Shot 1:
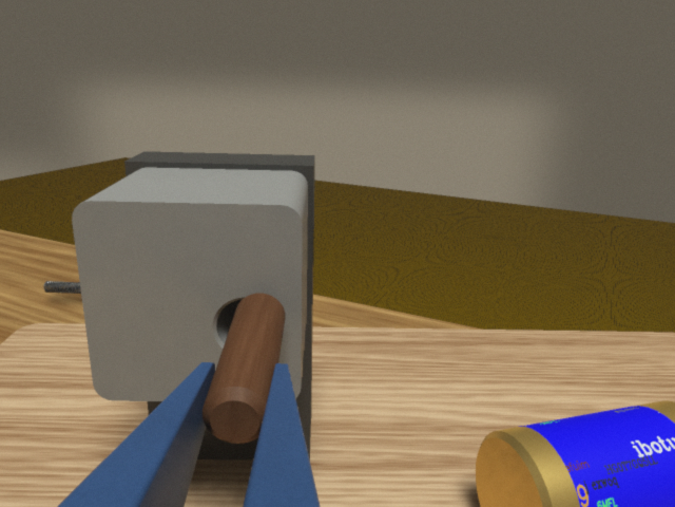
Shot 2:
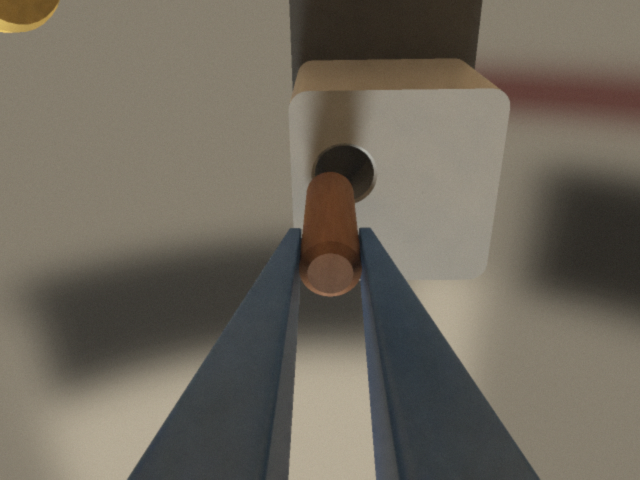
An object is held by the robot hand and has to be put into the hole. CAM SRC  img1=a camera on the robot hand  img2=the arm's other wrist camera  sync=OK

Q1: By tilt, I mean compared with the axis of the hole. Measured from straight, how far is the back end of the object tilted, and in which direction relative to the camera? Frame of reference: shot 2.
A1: 2°, toward the camera

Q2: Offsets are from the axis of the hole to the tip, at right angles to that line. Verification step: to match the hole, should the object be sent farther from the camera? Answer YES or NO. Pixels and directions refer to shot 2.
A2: NO

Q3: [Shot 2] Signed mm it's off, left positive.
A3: 4.6 mm

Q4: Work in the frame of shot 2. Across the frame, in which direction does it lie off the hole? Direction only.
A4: left

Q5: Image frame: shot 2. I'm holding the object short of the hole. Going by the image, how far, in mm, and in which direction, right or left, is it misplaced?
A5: 4.6 mm, left
